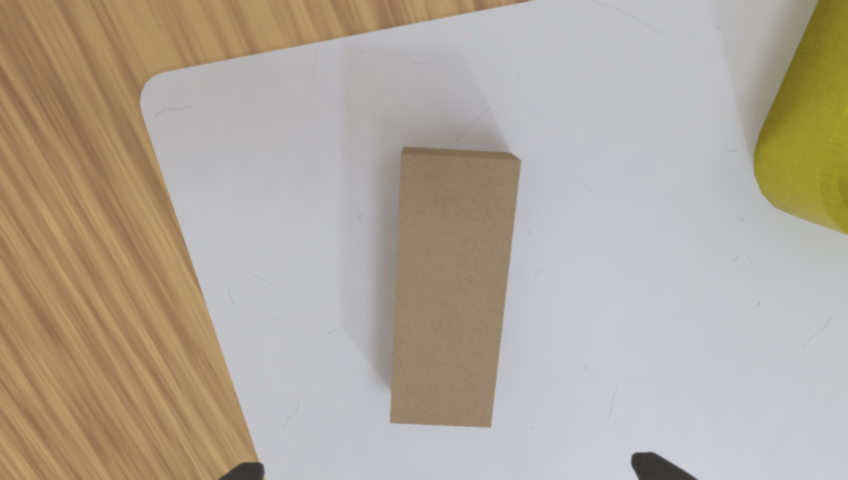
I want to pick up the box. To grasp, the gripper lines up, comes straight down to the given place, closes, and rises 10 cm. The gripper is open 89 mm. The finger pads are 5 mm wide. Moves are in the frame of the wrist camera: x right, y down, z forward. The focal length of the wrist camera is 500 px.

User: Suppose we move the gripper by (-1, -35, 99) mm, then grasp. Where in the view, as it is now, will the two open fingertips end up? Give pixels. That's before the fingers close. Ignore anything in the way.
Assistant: (332, 288) and (534, 282)

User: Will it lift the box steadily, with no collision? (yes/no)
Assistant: yes

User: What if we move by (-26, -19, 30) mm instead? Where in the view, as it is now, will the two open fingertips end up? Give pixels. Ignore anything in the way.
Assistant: (211, 359) and (505, 352)

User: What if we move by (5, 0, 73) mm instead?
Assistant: (337, 383) and (565, 377)
